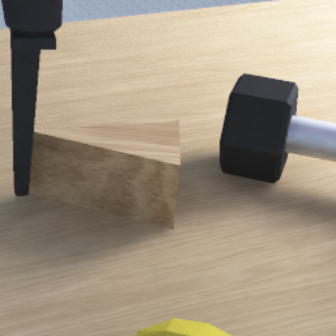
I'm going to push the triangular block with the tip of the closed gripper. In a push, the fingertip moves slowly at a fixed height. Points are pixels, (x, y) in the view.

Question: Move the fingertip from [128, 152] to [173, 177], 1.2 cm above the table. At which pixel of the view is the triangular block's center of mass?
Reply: [126, 169]

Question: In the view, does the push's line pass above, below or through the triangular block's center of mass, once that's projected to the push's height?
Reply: Above it

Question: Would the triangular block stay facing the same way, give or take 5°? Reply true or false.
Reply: false
